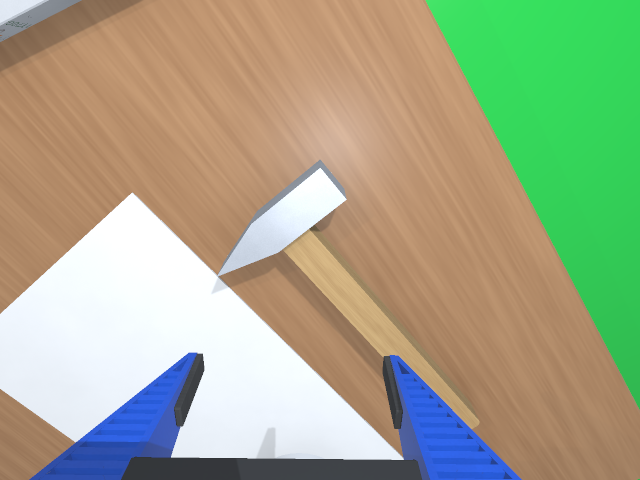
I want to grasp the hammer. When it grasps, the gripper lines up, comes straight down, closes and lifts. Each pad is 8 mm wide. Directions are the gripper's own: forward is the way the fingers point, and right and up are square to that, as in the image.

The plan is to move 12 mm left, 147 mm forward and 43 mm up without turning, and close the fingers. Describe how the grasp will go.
It slips out as the fingers close.

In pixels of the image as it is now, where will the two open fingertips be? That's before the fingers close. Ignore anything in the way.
(236, 165) and (338, 167)

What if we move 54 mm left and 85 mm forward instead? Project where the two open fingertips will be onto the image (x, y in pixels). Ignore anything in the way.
(146, 262) and (266, 264)

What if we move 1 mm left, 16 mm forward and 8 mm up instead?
(210, 321) and (377, 323)

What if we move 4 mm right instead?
(214, 361) and (393, 363)

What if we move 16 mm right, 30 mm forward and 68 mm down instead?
(263, 431) and (396, 433)
